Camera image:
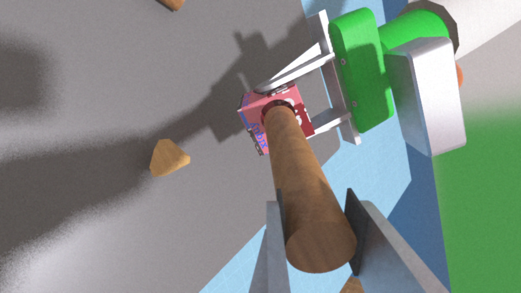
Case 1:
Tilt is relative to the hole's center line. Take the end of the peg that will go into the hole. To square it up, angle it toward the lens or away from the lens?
Away from the lens

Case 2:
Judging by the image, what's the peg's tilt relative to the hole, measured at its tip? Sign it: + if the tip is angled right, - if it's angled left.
-2.0°
